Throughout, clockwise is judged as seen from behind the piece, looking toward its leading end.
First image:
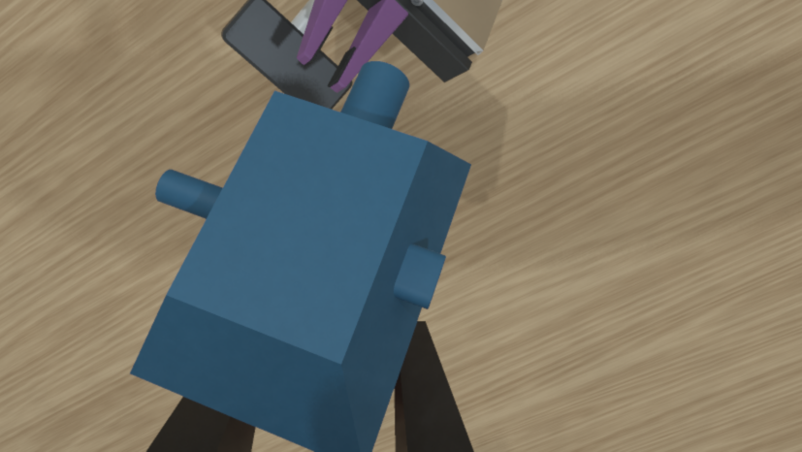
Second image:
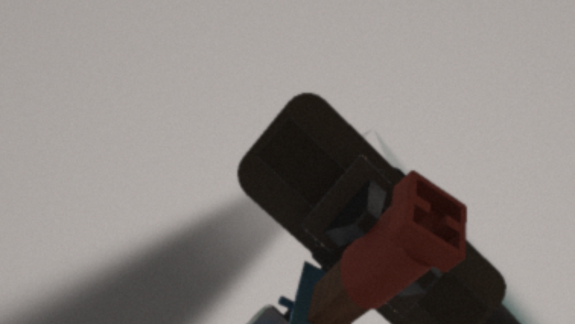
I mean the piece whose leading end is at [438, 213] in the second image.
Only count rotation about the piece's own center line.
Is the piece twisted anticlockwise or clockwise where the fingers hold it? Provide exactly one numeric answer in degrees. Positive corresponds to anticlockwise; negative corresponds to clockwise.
-19
